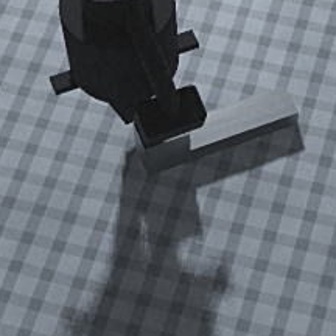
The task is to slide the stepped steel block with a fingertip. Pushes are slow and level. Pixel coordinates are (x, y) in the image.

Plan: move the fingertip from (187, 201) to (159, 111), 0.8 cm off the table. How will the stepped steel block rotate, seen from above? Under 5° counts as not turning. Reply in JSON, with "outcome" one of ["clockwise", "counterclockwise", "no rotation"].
{"outcome": "clockwise"}
